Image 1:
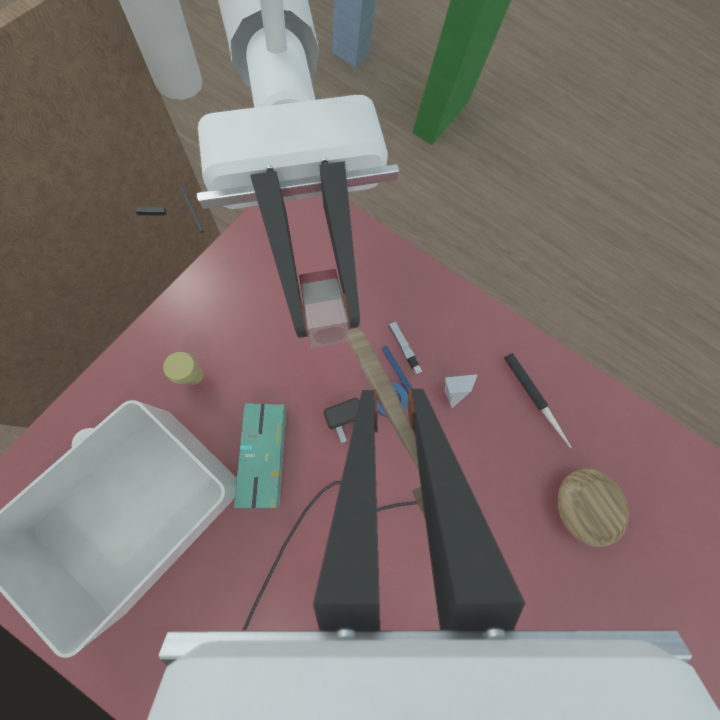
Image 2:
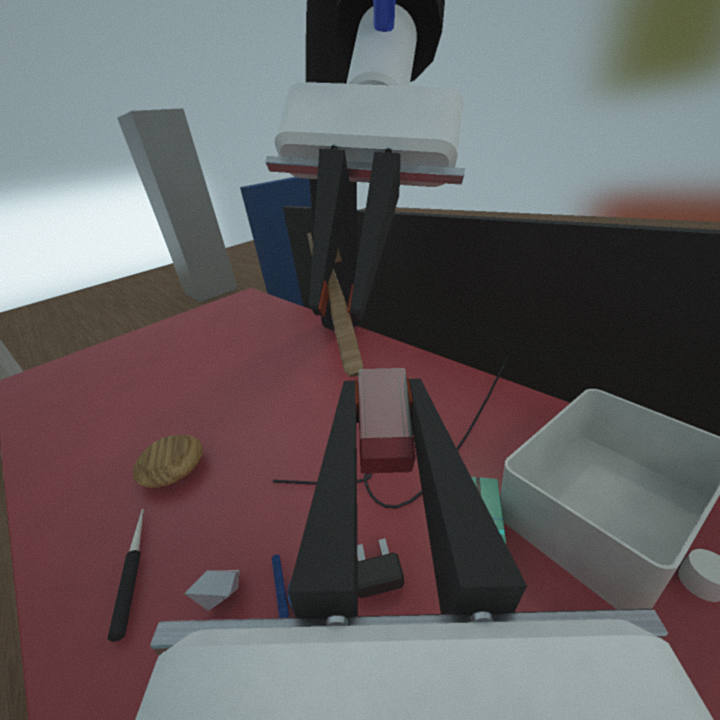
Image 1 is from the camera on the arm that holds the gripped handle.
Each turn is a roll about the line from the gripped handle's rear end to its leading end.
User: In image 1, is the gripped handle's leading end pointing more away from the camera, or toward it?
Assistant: Away
